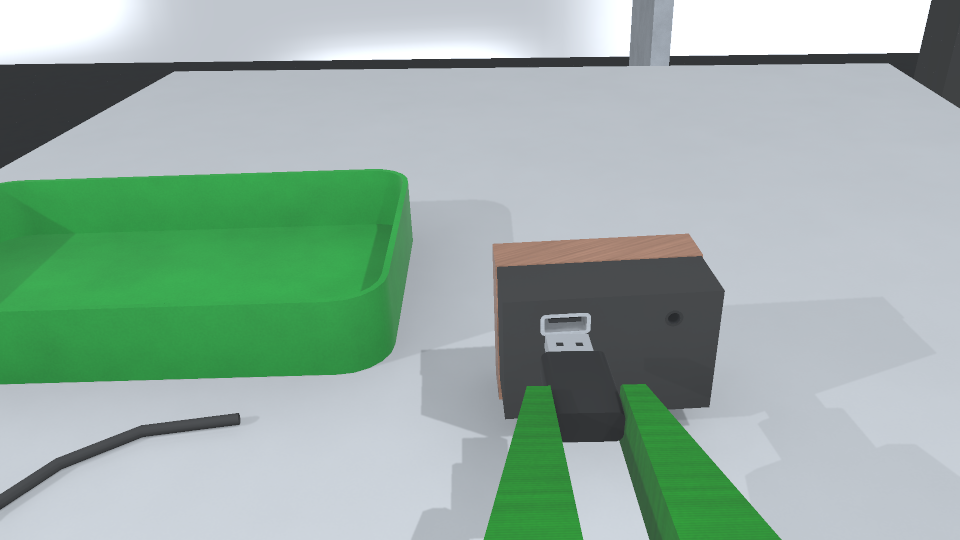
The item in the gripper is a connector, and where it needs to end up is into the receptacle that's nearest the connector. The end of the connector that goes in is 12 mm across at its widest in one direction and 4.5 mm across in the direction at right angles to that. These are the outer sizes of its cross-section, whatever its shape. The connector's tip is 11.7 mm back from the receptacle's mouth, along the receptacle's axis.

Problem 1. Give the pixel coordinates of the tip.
x=566, y=340

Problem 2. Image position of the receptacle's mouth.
x=565, y=324

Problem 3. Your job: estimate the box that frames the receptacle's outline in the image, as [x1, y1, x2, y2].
[544, 316, 586, 332]

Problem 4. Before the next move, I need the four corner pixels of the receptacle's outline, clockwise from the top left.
x=544, y=318, x=586, y=316, x=586, y=330, x=544, y=332

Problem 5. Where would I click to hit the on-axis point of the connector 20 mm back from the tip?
x=577, y=381

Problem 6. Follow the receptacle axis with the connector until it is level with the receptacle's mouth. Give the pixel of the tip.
x=560, y=318

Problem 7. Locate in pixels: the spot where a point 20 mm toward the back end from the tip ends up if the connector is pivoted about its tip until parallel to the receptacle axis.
x=578, y=383

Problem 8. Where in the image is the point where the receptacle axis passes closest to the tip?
x=571, y=346

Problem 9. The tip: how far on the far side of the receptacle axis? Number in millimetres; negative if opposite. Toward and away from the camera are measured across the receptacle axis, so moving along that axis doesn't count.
-2.4

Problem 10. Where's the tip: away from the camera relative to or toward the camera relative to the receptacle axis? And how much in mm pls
2.4 mm toward

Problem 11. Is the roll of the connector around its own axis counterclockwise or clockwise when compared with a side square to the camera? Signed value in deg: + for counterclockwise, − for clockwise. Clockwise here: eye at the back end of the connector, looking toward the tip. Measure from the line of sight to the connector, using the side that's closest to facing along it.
-16

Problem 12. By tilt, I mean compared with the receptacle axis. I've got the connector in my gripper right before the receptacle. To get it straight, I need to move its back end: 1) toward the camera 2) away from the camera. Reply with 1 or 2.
2

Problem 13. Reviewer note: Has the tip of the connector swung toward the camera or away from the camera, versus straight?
The tip has swung 3° away from the camera.

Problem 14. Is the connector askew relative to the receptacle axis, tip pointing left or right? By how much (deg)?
0°

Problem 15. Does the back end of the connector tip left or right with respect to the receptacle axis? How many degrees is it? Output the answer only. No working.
0°

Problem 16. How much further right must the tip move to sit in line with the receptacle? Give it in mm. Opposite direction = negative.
1.0

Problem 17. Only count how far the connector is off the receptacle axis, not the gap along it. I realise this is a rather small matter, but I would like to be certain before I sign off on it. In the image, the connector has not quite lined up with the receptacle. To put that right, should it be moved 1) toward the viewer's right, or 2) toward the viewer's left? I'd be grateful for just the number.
1
